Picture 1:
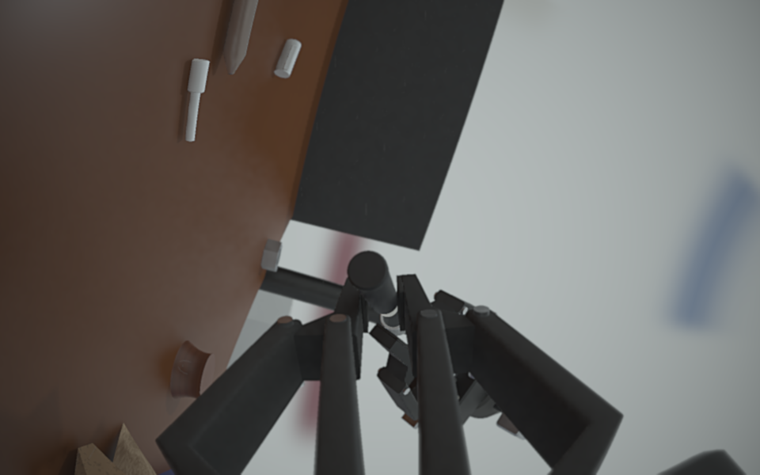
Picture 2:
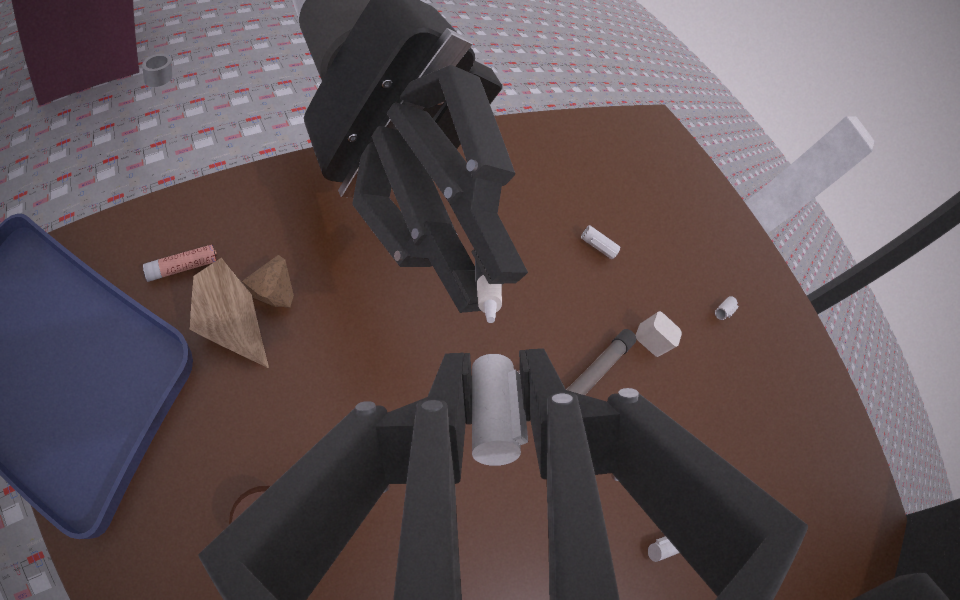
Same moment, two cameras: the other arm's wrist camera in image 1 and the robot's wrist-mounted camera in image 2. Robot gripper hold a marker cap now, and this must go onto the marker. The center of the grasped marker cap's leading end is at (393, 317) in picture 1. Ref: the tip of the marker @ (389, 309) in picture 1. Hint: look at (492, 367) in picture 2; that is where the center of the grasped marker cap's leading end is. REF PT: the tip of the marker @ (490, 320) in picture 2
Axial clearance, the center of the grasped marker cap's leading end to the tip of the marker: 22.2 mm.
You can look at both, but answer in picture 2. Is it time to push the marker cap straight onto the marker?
Yes. It's lined up and straight, so guide it straight on.
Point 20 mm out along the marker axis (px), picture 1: (393, 316)
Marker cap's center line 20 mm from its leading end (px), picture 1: (396, 322)
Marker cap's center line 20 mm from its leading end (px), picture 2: (495, 419)
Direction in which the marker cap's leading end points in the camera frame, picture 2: [-0.01, -0.63, 0.78]
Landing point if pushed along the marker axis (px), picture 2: (490, 320)
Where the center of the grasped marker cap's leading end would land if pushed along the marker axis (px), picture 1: (389, 309)
